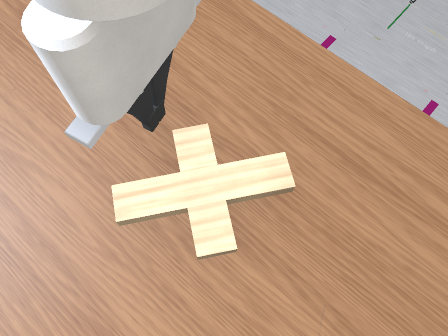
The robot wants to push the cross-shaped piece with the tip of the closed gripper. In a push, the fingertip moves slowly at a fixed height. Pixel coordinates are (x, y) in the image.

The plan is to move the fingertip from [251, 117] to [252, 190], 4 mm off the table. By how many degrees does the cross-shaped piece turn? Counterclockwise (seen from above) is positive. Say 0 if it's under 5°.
-25
